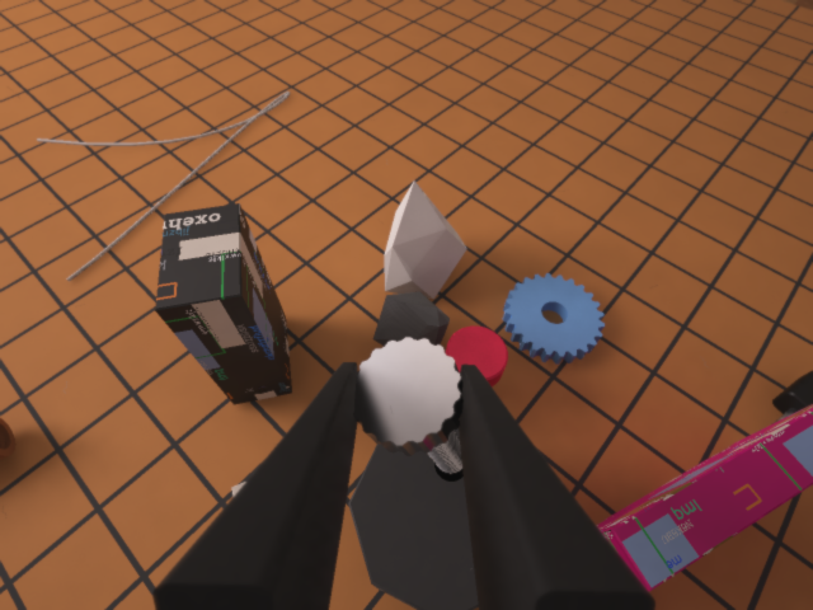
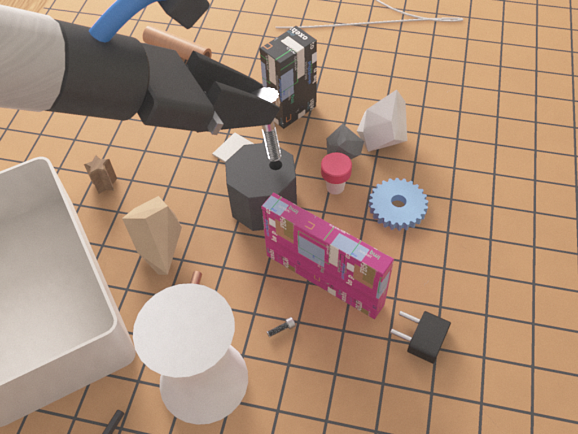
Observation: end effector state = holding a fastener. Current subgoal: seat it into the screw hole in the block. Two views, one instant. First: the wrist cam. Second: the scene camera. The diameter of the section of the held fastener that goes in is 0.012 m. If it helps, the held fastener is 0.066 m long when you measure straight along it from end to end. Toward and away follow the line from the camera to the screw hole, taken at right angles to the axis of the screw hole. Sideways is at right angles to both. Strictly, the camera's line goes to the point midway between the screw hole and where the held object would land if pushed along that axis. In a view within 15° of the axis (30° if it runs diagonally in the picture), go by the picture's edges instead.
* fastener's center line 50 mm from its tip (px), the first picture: (418,409)
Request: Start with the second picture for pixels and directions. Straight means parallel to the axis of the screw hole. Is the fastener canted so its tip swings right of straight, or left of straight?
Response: Right
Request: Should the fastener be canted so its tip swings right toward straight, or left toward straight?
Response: Left
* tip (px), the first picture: (451,457)
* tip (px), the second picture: (275,157)
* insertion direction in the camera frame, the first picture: [-0.01, 0.56, 0.83]
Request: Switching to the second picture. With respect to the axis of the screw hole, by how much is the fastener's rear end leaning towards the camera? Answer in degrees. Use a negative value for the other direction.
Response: -13.8
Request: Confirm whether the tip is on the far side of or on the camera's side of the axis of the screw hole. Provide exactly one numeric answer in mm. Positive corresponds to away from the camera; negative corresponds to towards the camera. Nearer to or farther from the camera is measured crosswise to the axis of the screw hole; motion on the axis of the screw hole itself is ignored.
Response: 1
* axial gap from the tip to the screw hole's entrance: 10 mm
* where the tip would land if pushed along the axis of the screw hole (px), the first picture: (449,464)
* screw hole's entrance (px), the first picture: (450,464)
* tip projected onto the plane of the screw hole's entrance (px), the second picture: (275,164)
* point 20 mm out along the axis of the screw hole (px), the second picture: (274,151)
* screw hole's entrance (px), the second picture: (275,165)
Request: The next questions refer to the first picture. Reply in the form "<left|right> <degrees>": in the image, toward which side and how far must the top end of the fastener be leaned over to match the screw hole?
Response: right 14.3
